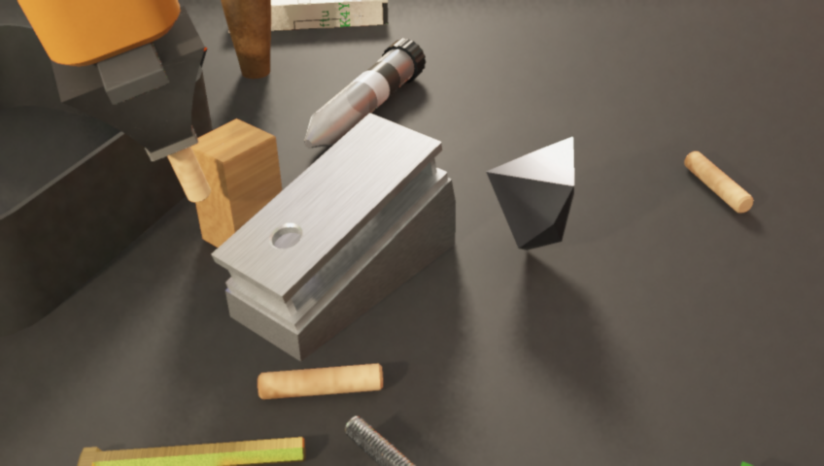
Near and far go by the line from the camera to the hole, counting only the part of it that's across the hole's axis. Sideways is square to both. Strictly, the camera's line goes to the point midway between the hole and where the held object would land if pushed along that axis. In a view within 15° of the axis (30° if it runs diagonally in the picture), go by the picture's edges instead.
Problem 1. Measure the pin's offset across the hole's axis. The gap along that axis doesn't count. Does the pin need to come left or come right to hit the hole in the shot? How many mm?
Right, 24.3 mm
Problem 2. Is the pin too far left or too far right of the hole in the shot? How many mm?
Left, 24.3 mm
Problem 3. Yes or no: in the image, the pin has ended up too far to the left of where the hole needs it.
Yes
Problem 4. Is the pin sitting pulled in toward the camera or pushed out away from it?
Pushed out away from the camera, 37.3 mm.
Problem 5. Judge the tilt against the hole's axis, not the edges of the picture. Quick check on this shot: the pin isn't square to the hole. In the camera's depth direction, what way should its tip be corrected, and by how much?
Away from the camera, 3°
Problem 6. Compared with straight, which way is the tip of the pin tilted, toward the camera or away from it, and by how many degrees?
Toward the camera, 3°
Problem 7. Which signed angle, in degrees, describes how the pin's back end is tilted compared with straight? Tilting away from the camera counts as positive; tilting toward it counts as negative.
+3°
